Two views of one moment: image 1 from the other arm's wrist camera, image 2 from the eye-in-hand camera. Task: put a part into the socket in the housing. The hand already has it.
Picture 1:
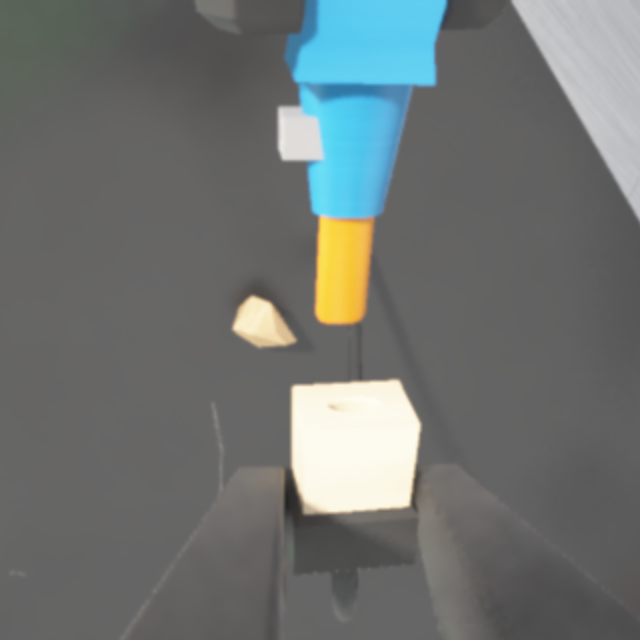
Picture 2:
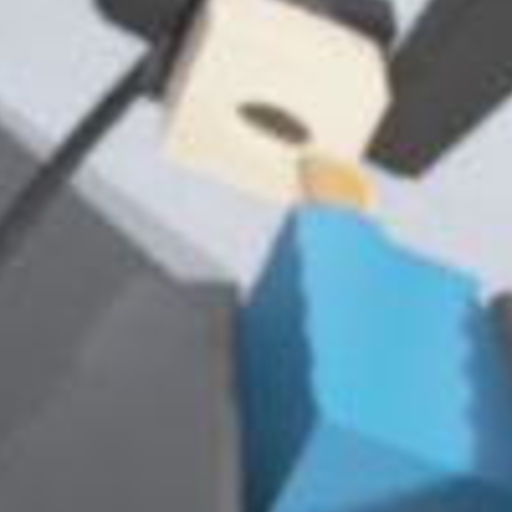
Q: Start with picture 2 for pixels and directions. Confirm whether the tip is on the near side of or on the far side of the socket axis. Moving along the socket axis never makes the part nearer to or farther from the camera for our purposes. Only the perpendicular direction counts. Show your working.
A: Picture 2: tip at (331, 170), socket at (271, 126)
Picture 1: tip at (340, 319), socket at (354, 404)
Let g be the gap along the axis, d the offset away from picture 2's camera, and s the offset to the right in picture 2
s ≈ 4.3 mm
In picture 2 it looks 3.1 mm out along the axis: 0.36 g + 0.93 d - 0.04 s = 3.1
In picture 1 it looks 9.6 mm out along the axis: 0.86 g + 0.39 d - 0.32 s = 9.6
Solving: g = 13.5 mm, d = -1.7 mm
So: Near side
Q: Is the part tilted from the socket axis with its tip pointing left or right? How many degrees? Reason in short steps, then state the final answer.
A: Tip at (331, 170)
30 mm back along its center line: (360, 345)
If it were straight, that would be at (348, 375)
The difference has a component of 12.8 px right
At about 17.71 px/mm, that's 12.8 / 17.71 = 0.7 mm
Its tail end leans asin(0.7 / 30) = 1° that way, so its tip points left
So: Left, 1 degree
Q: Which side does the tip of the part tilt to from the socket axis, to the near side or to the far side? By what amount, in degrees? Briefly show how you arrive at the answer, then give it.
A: If it were straight, the part would be seen about 23° from end-on
It's seen about 19° from end-on
Its tail end leans 23 - 19 = 4° to the near side, so its tip points to the far side
So: Far side, 4 degrees
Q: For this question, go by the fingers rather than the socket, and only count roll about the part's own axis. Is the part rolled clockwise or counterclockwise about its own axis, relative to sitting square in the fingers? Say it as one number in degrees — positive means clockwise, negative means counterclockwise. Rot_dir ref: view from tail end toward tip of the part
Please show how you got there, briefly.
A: Across its tip, its midline runs from (300, 157) to (361, 182)
Square in the fingers, that would run from (297, 169) to (364, 171)
So it's rolled about 22° clockwise
So: 22
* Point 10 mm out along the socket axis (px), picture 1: (358, 333)
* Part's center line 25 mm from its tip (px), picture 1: (357, 68)
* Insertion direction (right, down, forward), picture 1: [-0.03, 0.78, 0.62]
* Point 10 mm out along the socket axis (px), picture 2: (272, 176)
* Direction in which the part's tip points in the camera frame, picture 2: [-0.05, -0.43, 0.90]
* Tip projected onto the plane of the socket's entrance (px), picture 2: (325, 102)
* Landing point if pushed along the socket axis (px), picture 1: (335, 419)
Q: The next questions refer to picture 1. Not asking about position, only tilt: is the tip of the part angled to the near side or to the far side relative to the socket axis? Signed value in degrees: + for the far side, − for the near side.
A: 4
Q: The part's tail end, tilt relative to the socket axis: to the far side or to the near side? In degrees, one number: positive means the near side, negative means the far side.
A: 4
